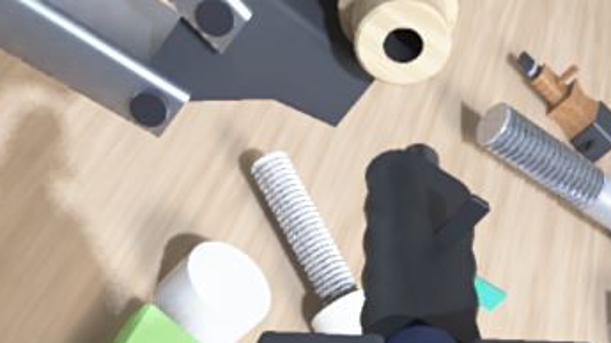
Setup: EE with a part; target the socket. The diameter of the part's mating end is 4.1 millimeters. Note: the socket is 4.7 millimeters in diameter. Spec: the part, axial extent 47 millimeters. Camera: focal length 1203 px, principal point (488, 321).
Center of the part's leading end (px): (418, 157)
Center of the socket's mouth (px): (403, 45)
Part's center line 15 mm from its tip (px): (420, 253)
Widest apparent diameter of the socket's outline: 41 px
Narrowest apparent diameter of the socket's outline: 36 px
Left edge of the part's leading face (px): (401, 158)
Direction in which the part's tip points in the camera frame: [-0.05, -0.68, 0.73]
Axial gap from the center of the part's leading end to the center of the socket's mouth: 22 mm
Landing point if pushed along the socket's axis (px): (403, 45)
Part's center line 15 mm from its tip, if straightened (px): (432, 253)
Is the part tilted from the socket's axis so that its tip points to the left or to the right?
Right
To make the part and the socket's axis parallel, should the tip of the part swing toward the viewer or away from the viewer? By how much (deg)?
0.4° toward
